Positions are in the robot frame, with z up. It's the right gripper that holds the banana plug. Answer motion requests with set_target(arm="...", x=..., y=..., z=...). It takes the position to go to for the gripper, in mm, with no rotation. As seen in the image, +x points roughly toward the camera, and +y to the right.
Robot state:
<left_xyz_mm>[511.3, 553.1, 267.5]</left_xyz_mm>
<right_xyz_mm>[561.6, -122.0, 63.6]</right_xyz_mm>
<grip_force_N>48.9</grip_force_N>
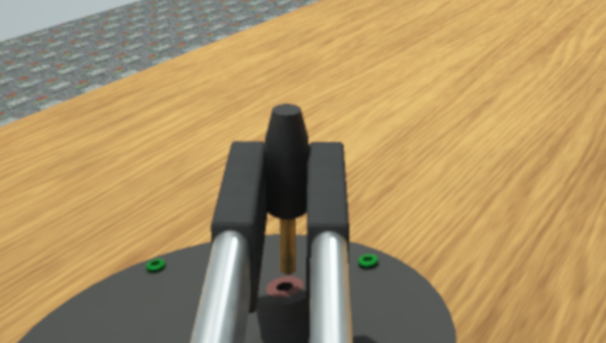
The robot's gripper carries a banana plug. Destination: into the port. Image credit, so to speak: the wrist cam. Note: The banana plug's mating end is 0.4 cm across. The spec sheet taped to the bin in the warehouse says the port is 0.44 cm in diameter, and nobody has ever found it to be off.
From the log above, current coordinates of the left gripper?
[511.3, 553.1, 267.5]
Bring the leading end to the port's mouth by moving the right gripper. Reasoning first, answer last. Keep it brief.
Now at [561.6, -122.0, 63.6]
Move by [-1.2, -1.5, -4.7]
x: 561.6 - 1.2 = 560.4
y: -122.0 - 1.5 = -123.5
z: 63.6 - 4.7 = 58.9
Answer: set_target(arm="right", x=560.4, y=-123.5, z=58.9)
